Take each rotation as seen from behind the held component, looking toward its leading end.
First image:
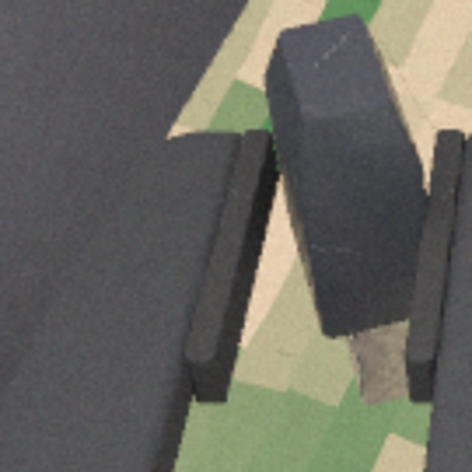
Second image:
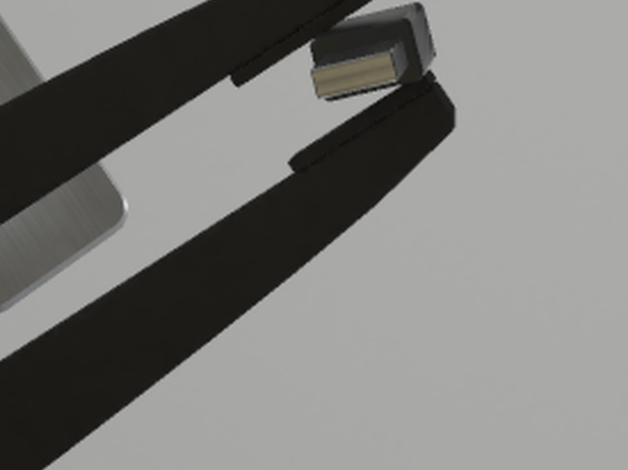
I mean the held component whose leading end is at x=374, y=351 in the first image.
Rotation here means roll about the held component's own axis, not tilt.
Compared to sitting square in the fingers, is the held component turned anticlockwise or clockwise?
Anticlockwise

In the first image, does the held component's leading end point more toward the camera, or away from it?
Away
